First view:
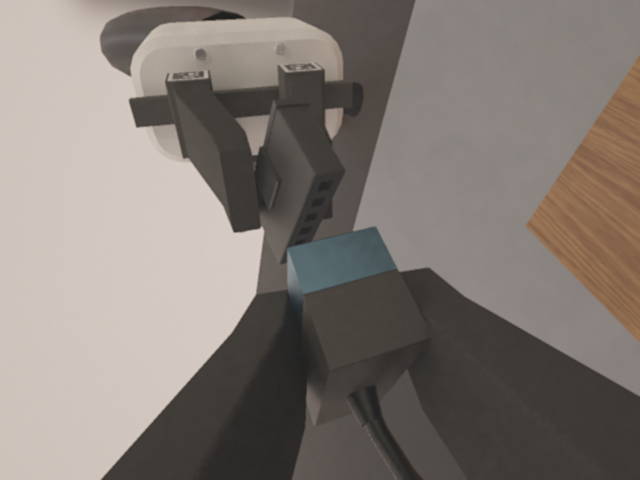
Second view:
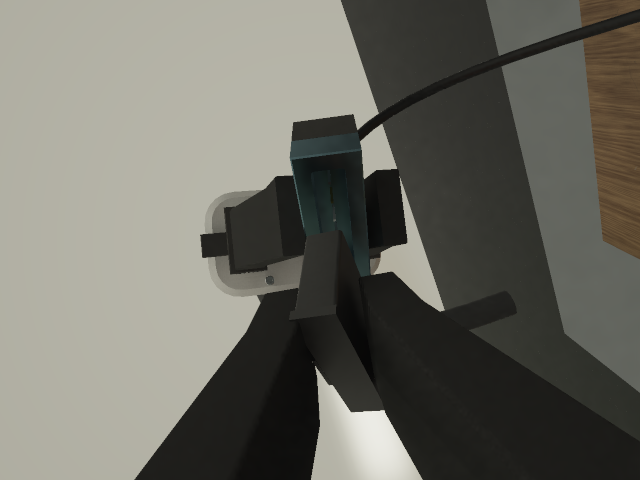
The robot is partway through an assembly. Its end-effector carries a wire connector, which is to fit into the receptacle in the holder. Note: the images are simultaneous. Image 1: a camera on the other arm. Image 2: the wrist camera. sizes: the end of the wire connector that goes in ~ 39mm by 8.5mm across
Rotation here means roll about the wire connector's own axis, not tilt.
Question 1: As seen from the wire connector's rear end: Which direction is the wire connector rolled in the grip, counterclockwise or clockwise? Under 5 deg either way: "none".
counterclockwise
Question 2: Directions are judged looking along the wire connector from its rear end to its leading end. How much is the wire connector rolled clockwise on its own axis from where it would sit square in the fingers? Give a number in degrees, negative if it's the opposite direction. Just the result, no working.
-12
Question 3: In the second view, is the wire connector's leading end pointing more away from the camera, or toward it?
away
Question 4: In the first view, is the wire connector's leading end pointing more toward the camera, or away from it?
toward
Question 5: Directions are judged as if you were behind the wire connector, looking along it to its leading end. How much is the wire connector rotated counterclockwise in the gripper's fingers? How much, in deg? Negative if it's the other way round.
+12
